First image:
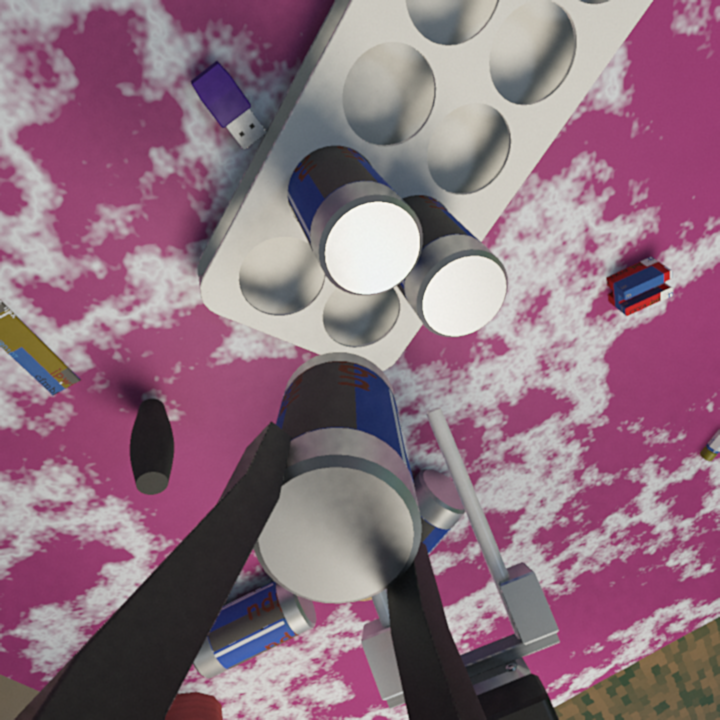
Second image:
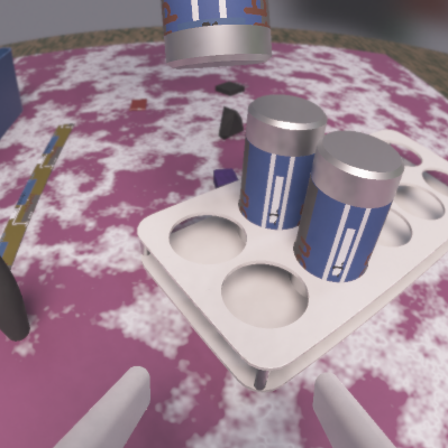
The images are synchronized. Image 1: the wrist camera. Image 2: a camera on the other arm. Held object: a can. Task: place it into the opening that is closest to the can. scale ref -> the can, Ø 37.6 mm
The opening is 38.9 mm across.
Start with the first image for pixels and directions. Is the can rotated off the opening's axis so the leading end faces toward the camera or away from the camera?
Away

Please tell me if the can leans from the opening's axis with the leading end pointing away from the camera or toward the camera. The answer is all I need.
Away

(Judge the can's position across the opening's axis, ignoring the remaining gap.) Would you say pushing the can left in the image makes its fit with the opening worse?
No

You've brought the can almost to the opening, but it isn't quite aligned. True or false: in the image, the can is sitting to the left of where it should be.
False

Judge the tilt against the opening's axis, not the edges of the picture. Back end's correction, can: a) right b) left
a

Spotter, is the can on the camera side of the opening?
No

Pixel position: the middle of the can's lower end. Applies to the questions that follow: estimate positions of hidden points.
x=339, y=403

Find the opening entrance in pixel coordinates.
x=282, y=277

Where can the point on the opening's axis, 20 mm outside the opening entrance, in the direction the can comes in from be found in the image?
x=290, y=299

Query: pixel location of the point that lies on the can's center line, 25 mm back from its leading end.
x=338, y=434

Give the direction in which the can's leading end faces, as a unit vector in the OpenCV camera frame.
[-0.02, -0.30, 0.95]

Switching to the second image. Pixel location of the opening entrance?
x=207, y=236

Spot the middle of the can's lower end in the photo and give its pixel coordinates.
x=219, y=64

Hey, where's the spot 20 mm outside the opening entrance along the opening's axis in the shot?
x=208, y=204

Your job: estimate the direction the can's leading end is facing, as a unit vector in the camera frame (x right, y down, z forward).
[0.07, 0.90, 0.43]

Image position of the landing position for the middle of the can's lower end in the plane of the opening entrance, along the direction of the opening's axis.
x=212, y=243

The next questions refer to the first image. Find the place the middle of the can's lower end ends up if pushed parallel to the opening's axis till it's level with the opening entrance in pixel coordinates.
x=292, y=285
